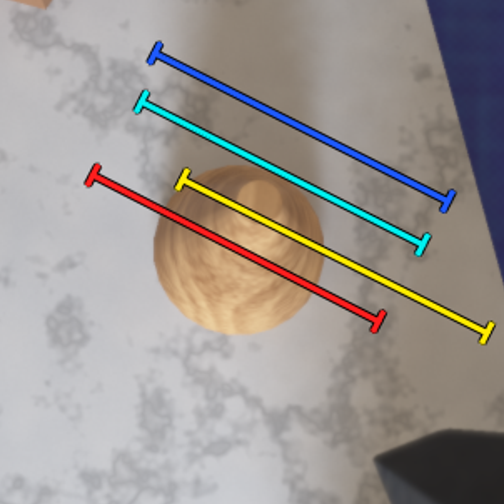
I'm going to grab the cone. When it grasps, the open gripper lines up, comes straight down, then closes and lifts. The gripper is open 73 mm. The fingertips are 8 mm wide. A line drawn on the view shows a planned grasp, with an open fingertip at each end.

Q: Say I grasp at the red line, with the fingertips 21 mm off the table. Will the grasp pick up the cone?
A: Yes
